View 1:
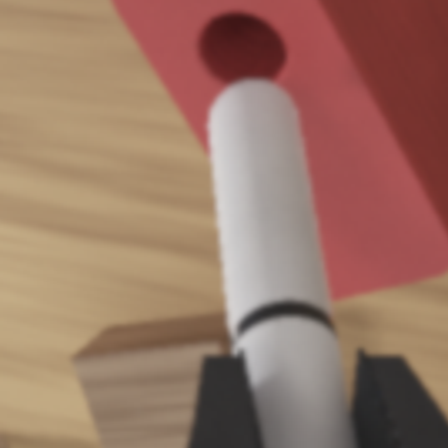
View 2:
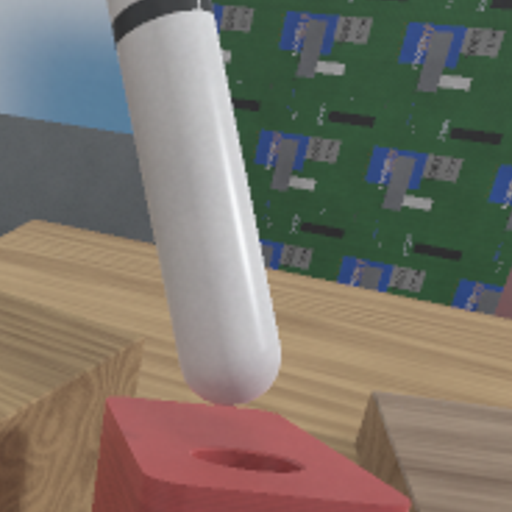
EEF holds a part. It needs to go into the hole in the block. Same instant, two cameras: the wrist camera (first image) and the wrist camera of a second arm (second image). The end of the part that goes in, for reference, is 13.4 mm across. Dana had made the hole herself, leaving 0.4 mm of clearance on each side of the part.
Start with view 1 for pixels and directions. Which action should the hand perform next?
Swing the part's back end 19.2° left and 7.0° away from the camera, pivoting on its leading end. Shift the part 4.3 mm left and 2.1 mm toward the camera. Then slide it straight in.
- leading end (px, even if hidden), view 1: x=250, y=99
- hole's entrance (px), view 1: x=242, y=53
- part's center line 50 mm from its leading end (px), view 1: x=281, y=325
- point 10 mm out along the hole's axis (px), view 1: x=223, y=88
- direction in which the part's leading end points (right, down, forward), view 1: [0.00, -0.72, 0.70]
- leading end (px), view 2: x=238, y=404
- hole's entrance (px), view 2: x=246, y=458
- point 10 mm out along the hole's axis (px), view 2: x=257, y=385
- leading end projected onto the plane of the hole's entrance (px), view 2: x=231, y=451
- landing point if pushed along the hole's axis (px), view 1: x=261, y=75

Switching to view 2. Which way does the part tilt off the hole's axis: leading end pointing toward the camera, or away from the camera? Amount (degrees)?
toward, 7.0°

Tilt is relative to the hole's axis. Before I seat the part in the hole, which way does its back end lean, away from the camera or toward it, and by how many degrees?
Away from the camera, by 7.0 degrees.

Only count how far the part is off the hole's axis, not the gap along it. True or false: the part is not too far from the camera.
False
